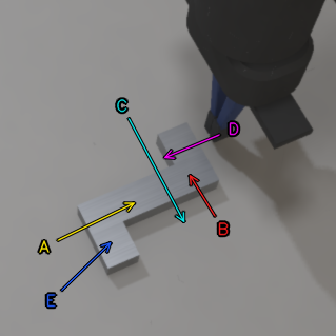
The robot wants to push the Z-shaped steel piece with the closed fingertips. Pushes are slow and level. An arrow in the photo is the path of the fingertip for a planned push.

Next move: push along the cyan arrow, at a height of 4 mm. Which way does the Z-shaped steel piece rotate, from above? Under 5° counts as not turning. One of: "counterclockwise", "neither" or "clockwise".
clockwise
